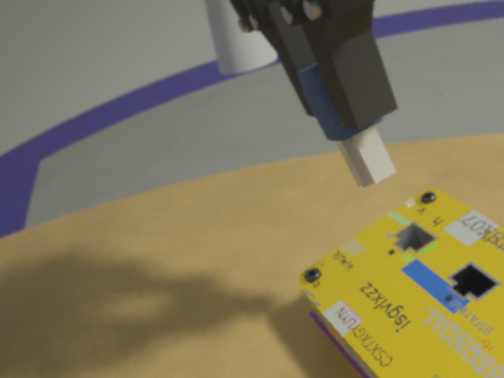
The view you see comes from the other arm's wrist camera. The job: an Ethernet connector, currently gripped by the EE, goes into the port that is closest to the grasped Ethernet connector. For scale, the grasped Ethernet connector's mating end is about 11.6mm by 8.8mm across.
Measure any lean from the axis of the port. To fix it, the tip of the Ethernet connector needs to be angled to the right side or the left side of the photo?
It needs to be angled to the left side.
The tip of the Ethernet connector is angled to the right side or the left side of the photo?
It is angled to the right side.
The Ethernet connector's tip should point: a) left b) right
a
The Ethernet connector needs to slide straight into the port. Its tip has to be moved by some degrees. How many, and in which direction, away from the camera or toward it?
16 degrees, away from the camera.
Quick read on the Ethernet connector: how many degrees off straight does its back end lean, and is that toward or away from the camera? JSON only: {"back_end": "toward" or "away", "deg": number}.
{"back_end": "away", "deg": 16}
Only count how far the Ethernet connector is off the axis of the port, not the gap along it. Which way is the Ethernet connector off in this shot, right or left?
It's off to the left.
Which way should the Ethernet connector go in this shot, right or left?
It should go right.
